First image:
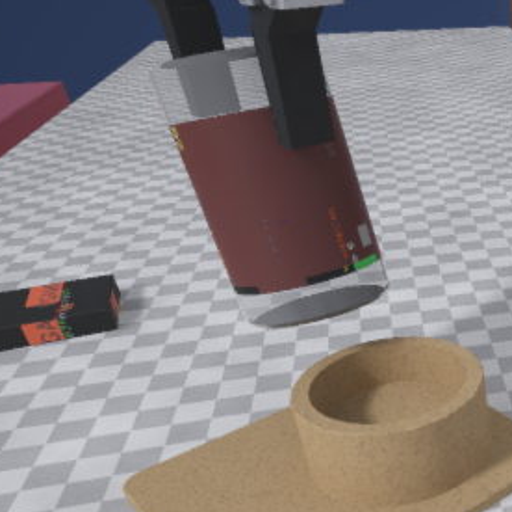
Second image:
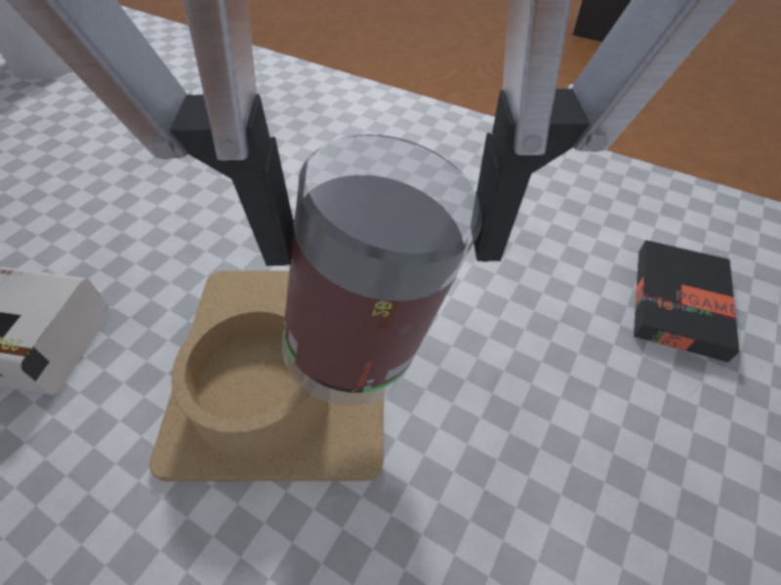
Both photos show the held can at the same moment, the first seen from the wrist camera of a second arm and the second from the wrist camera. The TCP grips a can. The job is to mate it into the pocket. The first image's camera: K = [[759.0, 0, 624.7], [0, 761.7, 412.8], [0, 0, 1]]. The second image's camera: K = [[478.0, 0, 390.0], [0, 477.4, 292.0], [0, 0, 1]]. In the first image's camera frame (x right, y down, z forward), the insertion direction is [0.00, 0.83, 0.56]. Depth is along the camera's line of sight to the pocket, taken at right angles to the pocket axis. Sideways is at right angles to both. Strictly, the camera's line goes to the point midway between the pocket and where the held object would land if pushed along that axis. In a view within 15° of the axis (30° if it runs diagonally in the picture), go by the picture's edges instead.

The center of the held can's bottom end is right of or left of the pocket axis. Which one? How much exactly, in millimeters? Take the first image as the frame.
Left, 17.1 mm
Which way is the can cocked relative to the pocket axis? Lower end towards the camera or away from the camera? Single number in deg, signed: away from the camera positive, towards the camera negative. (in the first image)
-12
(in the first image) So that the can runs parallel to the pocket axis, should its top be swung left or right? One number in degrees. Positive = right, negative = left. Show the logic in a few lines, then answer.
Lower end at (321, 305)
50 mm back along its center line: (273, 167)
If it were straight, that would be at (288, 170)
The difference has a component of 15.2 px left
At about 3.13 px/mm, that's 15.2 / 3.13 = 4.9 mm
Its top leans asin(4.9 / 50) = 6° that way, so its lower end points right
Answer: 6
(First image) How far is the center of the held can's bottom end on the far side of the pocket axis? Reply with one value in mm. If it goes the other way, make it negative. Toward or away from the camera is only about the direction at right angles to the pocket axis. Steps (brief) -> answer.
The first image: lower end at (321, 305), pocket at (389, 380)
The second image: lower end at (346, 348), pocket at (248, 360)
Let g be the gap along the axis, d the offset away from the first image's camera, and s the offset to the right in the first image
s ≈ -17.1 mm
In the first image it looks 31.9 mm out along the axis: 0.87 g + 0.5 d + 0.02 s = 31.9
In the second image it looks -12.3 mm out along the axis: 0.56 g - 0.68 d - 0.46 s = -12.3
Solving: g = 13.6 mm, d = 40.8 mm
Answer: 40.8
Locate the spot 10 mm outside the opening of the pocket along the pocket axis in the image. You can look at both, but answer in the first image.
(384, 355)
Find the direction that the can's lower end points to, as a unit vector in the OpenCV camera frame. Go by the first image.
[0.17, 0.89, 0.42]
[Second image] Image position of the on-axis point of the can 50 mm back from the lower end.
(370, 270)
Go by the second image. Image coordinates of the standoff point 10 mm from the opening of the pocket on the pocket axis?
(242, 348)
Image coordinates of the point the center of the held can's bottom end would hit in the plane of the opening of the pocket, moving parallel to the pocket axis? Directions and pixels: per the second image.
(349, 365)
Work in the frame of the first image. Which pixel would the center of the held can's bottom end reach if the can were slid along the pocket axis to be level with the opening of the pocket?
(329, 337)
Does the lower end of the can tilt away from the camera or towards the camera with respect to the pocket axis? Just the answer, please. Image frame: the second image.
Away
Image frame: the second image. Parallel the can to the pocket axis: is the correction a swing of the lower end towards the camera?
Yes
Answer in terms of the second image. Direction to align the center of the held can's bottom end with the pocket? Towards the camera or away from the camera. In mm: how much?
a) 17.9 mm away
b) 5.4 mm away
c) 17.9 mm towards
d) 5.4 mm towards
a
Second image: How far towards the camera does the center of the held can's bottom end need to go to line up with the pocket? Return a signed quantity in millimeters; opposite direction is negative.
-17.9
